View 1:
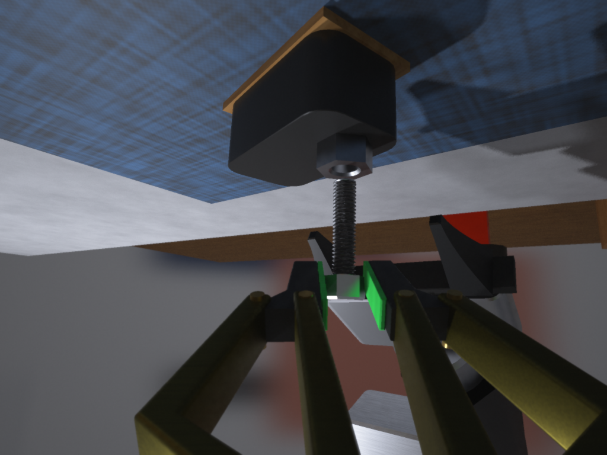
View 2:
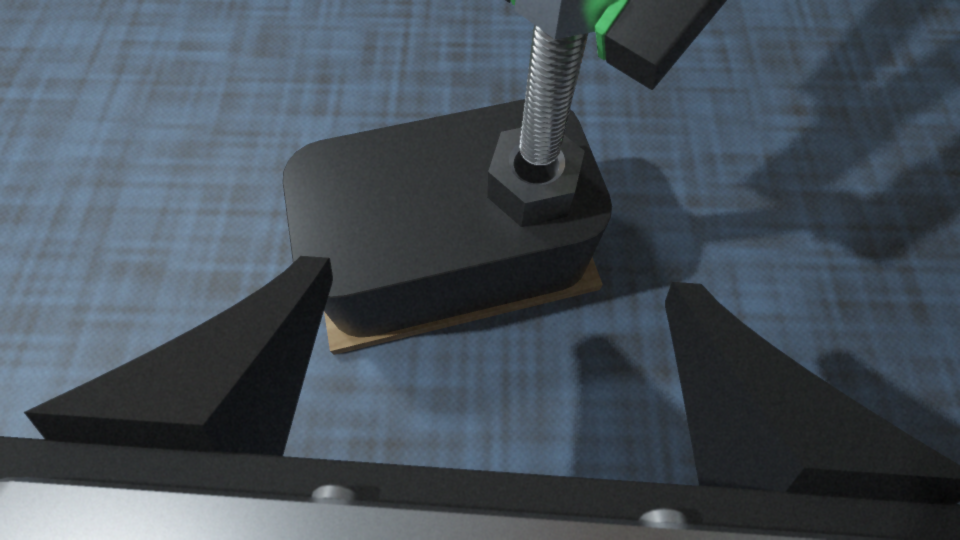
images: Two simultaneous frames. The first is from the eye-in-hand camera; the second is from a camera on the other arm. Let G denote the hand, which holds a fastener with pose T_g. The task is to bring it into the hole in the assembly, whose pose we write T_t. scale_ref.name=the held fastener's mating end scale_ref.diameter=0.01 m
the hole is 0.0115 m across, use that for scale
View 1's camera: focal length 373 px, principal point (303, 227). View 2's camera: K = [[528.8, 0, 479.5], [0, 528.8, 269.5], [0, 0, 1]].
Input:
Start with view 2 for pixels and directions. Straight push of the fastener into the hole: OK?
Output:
Yes. It's lined up and straight, so guide it straight in.
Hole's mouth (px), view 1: (344, 170)
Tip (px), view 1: (344, 181)
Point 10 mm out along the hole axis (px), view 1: (344, 192)
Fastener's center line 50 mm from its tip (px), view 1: (343, 299)
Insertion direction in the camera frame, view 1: [0.04, -0.97, 0.22]
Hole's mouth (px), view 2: (536, 161)
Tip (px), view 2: (539, 149)
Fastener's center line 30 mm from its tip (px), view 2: (557, 51)
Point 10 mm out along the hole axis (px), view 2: (541, 135)
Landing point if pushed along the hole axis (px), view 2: (537, 161)
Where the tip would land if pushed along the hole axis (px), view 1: (345, 170)
